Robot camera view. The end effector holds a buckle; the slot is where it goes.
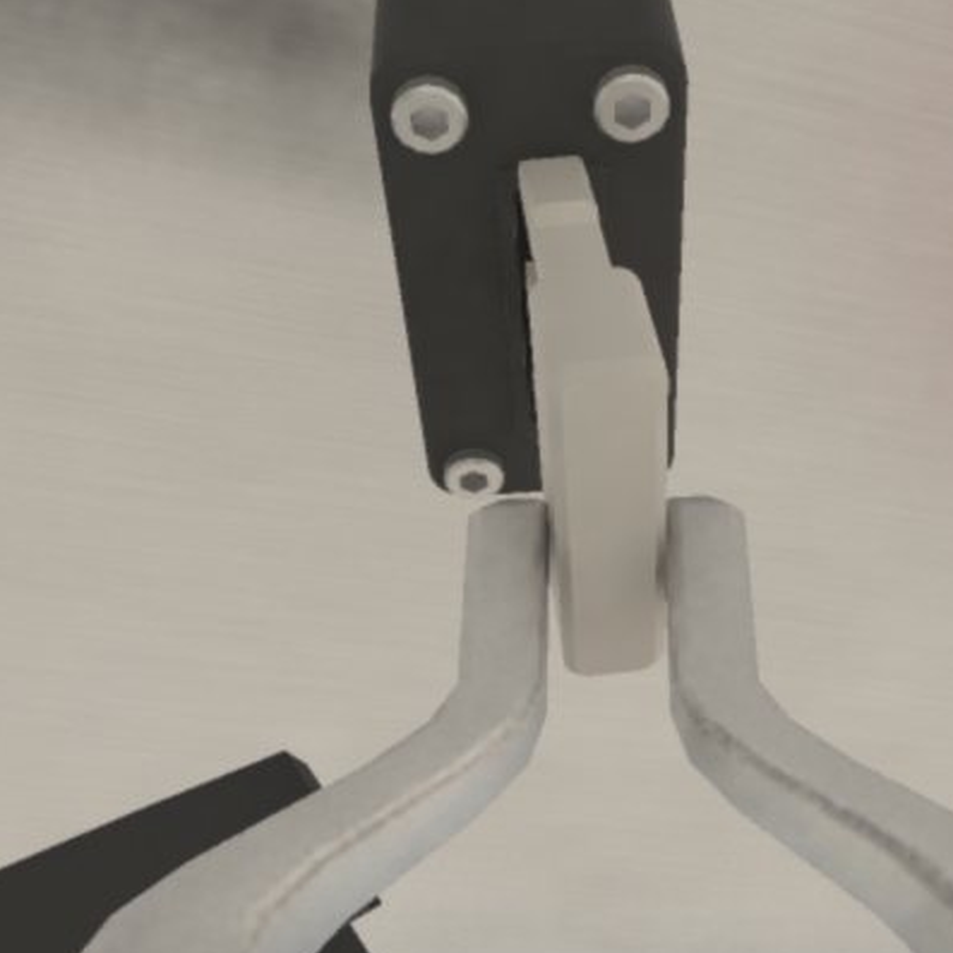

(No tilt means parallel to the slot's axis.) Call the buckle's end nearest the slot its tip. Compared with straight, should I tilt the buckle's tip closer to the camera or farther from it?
Closer to the camera.
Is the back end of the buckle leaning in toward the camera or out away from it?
toward
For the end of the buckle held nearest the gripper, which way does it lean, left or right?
right
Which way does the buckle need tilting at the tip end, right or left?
Right
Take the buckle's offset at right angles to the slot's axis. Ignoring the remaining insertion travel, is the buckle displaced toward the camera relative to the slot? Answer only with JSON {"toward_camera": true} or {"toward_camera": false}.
{"toward_camera": true}
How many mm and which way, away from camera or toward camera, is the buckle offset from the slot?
5 mm toward the camera.
